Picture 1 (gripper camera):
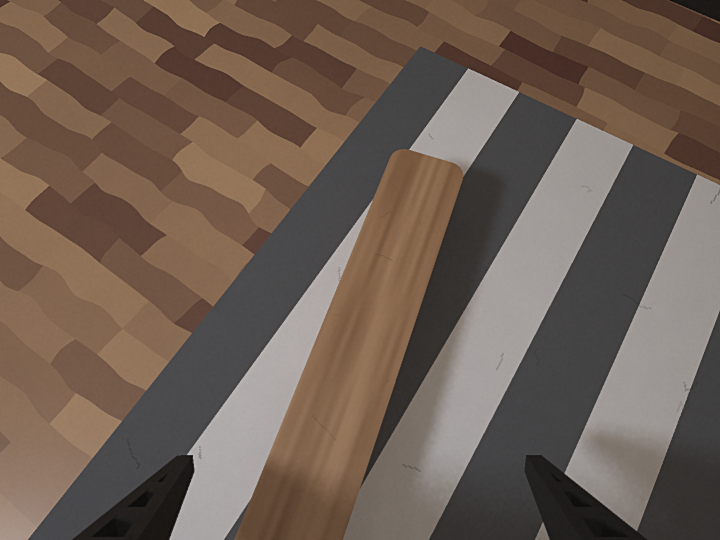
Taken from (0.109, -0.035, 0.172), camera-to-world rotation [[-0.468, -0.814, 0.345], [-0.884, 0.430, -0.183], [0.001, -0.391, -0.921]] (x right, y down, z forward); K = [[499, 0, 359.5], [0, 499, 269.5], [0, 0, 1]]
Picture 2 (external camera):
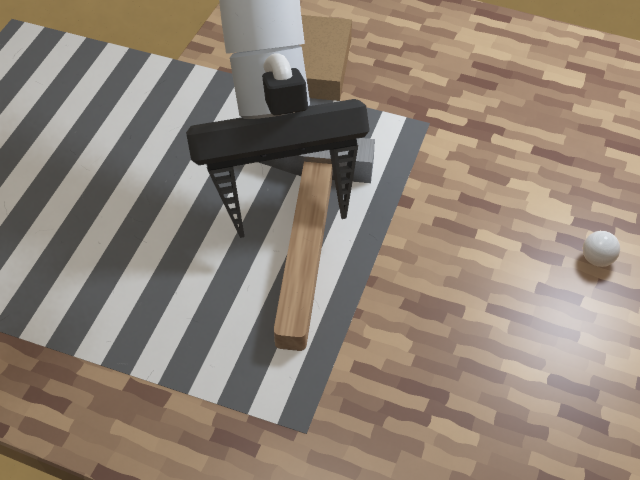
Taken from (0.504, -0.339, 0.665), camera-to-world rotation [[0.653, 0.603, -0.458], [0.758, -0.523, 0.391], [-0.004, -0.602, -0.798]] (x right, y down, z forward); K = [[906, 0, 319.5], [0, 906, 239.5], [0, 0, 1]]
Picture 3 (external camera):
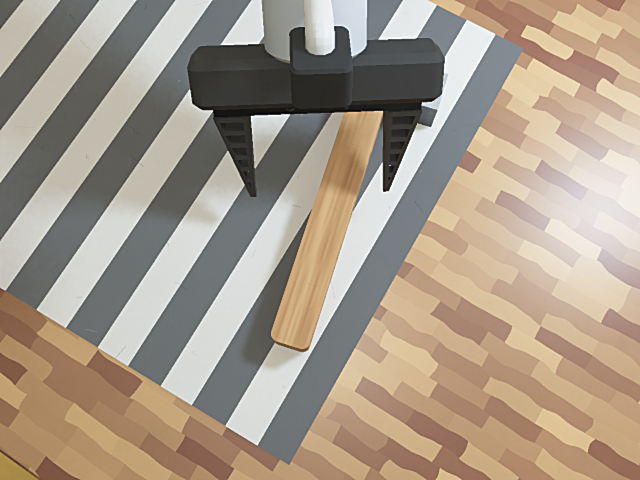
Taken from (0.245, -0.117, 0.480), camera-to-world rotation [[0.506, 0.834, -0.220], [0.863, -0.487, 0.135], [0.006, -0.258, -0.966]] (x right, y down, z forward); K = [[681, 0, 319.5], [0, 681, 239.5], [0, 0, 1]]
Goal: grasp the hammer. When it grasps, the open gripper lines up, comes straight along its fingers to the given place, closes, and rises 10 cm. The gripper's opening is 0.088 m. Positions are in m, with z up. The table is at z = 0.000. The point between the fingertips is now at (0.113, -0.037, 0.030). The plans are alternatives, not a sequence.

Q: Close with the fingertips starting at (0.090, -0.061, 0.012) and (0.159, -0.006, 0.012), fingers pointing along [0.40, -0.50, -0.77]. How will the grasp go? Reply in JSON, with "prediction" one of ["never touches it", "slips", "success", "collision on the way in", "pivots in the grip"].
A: {"prediction": "pivots in the grip"}

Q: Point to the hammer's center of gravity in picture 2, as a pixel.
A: (322, 165)

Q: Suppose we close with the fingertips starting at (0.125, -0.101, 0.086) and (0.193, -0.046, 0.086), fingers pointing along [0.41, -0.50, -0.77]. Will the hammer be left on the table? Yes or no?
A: Yes
